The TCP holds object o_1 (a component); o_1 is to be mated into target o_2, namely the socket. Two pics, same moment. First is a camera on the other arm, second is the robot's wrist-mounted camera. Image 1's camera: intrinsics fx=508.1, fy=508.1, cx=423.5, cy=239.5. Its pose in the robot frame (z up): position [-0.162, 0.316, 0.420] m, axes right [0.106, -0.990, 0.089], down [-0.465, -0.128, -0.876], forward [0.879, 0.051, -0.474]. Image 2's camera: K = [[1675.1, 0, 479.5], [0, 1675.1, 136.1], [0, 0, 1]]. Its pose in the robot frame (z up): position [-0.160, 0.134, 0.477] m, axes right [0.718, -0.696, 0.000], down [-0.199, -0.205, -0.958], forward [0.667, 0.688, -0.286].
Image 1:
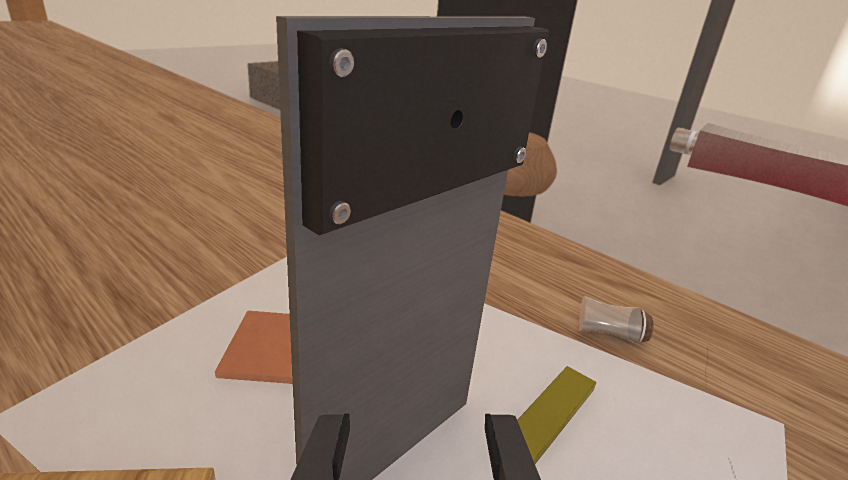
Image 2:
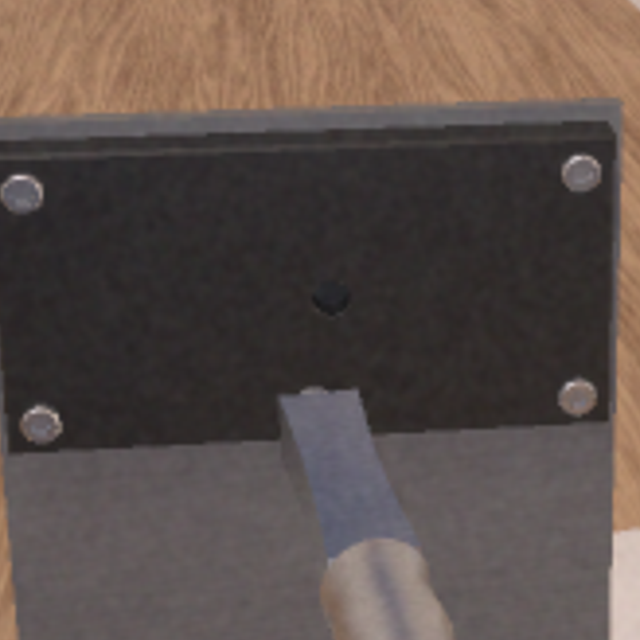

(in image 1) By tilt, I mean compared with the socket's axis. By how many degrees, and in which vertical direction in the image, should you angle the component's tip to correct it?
2° up
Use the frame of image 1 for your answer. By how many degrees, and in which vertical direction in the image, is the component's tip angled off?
2° down
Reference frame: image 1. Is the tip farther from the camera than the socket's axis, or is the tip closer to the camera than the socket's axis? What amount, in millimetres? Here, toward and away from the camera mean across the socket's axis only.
6.9 mm closer
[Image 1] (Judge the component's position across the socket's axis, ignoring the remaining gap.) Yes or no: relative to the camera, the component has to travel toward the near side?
No
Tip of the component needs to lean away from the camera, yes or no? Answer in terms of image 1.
Yes
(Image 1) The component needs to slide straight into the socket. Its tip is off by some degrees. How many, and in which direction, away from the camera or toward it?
7 degrees, toward the camera.
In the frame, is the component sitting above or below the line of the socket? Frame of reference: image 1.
Above
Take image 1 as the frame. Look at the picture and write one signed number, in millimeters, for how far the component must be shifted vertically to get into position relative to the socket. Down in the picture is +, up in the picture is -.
+10.4 mm
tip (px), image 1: (673, 138)
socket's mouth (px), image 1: (457, 119)
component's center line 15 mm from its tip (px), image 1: (752, 157)
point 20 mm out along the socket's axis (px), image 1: (512, 137)
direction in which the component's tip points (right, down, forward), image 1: [-0.80, -0.35, 0.49]
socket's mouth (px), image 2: (331, 299)
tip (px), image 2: (313, 406)
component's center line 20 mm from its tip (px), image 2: (341, 489)
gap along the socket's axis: 61.4 mm
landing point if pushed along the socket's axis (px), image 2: (304, 225)
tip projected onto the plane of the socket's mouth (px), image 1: (453, 79)
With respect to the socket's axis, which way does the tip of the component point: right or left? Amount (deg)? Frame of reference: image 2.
7 degrees left
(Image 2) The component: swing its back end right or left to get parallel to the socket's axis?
left
